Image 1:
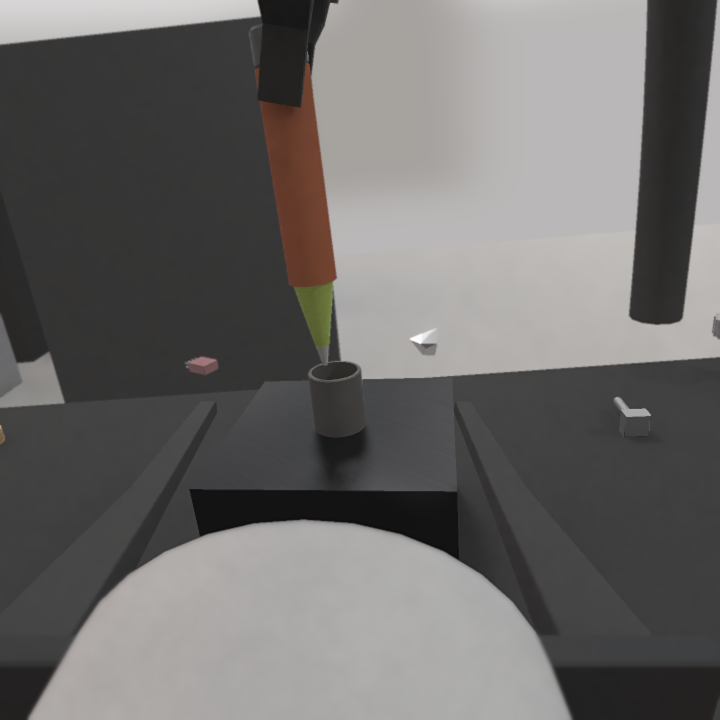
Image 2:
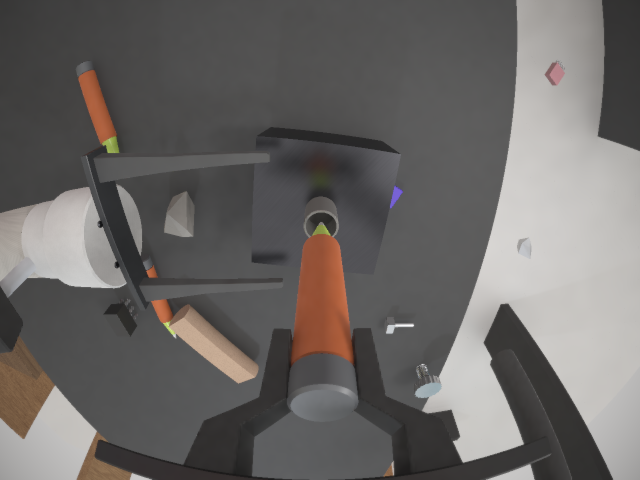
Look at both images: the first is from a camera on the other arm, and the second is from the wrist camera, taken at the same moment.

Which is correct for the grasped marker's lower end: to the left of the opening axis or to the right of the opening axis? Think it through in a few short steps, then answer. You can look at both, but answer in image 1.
Leading end at (325, 364), opening at (334, 370)
Gap along the axis ≈ 2.8 mm
Pushed straight in, it lands at (326, 371)
Its miss has a component of 8.5 px to the left
Scale that way ≈ 2.46 px/mm
Offset = 8.5 / 2.46 = 3.5 mm
Answer: Left
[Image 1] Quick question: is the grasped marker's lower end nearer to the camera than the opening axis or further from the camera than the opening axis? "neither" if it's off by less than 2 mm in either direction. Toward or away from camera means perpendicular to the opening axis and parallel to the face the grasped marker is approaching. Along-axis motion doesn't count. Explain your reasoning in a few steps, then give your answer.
Image 1: leading end at (325, 364), opening at (334, 370)
Image 2: leading end at (321, 223), opening at (321, 226)
Let g be the gap along the axis, d the offset away from image 1's camera, and s the offset to the right in image 1
s ≈ -3.5 mm
In image 1 it looks 2.7 mm out along the axis: 0.93 g + 0.38 d = 2.7
In image 2 it looks 0.1 mm across the axis (right is positive): 1.0 d + 0.08 s = 0.1
Solving: g = 2.7 mm, d = 0.4 mm
Answer: neither
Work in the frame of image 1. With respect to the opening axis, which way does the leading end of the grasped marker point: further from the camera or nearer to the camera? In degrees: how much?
0°
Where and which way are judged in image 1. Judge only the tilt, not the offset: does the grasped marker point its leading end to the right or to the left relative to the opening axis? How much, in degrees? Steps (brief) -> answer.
Leading end at (325, 364)
50 mm back along its center line: (307, 241)
If it were straight, that would be at (311, 241)
The difference has a component of 3.6 px to the left
At about 2.68 px/mm, that's 3.6 / 2.68 = 1.3 mm
Its rear end leans asin(1.3 / 50) = 1° that way, so its leading end points to the right
Answer: Right, 1°
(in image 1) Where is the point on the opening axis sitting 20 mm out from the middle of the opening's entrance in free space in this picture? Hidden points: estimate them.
(329, 323)
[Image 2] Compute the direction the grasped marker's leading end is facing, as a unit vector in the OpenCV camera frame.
[0.00, -0.44, 0.90]
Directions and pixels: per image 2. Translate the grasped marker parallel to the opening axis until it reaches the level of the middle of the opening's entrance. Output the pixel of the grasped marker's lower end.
(321, 221)
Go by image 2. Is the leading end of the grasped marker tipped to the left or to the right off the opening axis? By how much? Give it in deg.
0°
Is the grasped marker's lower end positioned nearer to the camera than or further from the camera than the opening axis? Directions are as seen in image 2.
Nearer
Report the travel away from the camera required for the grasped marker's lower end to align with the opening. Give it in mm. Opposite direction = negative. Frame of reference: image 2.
3.5
